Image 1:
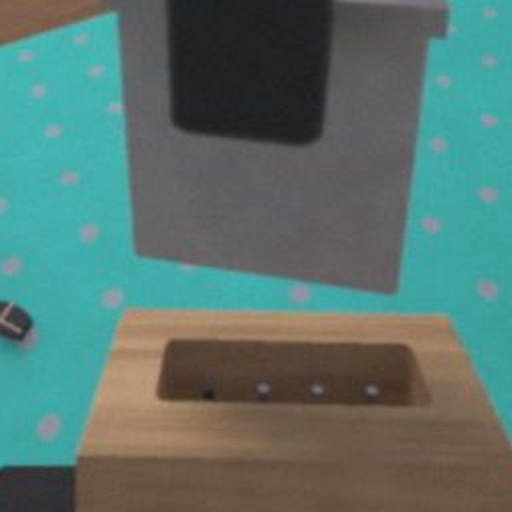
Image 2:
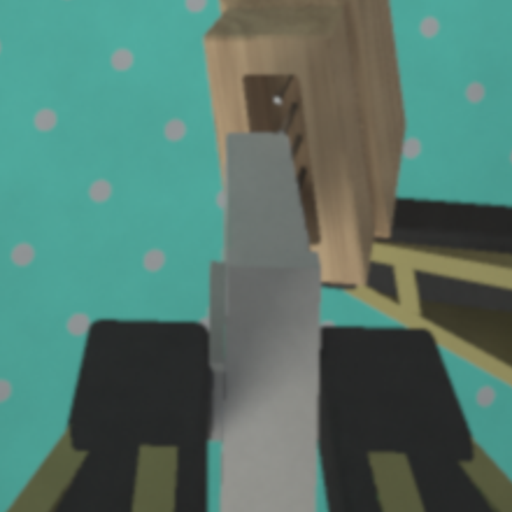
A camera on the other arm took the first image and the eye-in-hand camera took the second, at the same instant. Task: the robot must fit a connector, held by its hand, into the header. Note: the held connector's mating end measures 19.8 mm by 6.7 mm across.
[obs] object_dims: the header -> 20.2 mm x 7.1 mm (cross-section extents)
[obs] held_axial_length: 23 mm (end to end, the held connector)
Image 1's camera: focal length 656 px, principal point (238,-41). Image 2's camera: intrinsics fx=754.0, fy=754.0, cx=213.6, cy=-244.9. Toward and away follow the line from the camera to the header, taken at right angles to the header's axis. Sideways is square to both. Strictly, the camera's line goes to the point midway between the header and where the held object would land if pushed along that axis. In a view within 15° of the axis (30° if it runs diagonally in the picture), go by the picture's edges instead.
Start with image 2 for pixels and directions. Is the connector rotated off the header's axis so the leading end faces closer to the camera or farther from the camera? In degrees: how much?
9° farther
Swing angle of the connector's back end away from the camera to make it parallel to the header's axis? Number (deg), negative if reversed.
9
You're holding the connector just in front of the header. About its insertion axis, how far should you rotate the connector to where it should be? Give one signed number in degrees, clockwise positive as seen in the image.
-9°
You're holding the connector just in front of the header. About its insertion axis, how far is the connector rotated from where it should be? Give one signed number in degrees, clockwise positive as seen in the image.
+9°
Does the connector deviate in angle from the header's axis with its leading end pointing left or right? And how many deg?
16° left
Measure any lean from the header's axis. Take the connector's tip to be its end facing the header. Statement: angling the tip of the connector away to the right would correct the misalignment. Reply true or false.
true
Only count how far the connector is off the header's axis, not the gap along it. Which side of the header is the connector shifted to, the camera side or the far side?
The far side, 2 mm.
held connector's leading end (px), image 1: (266,243)
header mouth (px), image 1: (290,370)
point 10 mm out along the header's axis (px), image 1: (292,244)
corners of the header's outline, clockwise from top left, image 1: (166,338), (410,343), (435,407), (153,400)
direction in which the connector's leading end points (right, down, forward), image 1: [0.00, 0.93, 0.37]
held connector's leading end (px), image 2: (254,224)
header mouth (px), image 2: (281,158)
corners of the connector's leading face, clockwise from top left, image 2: (225,130), (288,132), (283,318), (220,316)
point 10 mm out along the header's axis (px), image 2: (259,209)
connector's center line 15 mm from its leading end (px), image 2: (263,328)
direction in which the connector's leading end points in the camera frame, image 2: [0.00, 0.01, 1.00]
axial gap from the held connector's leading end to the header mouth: 10 mm
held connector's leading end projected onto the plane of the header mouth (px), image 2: (275,175)
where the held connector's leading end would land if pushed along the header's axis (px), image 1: (265,361)
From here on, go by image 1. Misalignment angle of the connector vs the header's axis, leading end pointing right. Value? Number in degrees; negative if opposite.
-1
